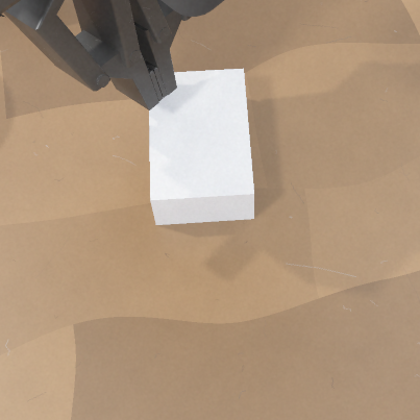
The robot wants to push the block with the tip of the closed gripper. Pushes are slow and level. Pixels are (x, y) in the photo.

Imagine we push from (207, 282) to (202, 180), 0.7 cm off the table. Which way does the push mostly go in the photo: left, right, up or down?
up

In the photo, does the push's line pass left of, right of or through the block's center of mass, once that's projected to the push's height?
Through it

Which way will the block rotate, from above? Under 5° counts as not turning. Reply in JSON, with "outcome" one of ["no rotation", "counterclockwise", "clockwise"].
{"outcome": "no rotation"}
